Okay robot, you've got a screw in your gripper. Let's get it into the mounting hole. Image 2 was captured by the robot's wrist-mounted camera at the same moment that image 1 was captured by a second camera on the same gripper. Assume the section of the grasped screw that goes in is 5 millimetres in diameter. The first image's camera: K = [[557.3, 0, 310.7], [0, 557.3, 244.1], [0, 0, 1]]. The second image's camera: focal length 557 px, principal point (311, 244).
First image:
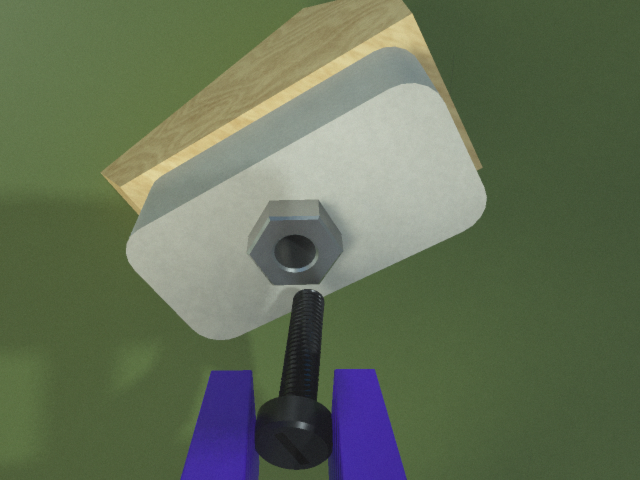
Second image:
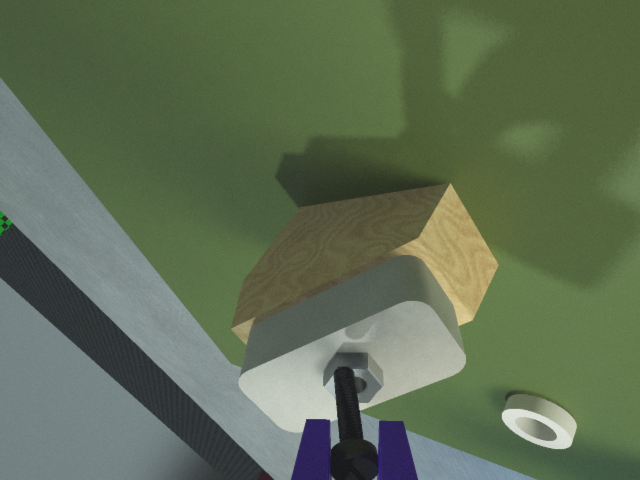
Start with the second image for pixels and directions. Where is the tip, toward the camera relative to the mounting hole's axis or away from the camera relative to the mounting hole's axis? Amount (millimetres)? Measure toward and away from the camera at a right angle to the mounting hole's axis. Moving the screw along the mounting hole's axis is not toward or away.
toward, 7.1 mm
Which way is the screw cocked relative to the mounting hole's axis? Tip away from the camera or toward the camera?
away
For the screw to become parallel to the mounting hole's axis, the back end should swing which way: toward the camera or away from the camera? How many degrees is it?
away, 2.1°
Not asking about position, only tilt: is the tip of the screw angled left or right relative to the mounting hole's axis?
left
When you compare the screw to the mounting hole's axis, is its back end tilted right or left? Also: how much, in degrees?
right, 5.6°
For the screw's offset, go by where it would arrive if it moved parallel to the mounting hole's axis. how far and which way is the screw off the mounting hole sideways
2.2 mm left
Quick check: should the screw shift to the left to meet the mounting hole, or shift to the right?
It should shift to the right.
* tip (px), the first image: (308, 300)
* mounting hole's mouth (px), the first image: (295, 253)
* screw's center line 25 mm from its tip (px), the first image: (292, 442)
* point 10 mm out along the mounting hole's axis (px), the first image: (295, 296)
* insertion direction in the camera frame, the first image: [-0.03, -0.57, 0.82]
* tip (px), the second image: (343, 373)
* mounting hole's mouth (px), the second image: (353, 386)
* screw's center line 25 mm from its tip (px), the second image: (354, 468)
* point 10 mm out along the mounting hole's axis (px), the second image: (353, 420)
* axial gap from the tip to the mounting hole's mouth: 2.4 mm
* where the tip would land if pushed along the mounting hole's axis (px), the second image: (344, 365)
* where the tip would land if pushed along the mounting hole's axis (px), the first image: (308, 290)
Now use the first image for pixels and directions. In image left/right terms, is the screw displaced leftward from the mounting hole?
No
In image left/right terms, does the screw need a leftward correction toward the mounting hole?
Yes
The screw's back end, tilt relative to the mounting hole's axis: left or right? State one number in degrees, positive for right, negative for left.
-5.6
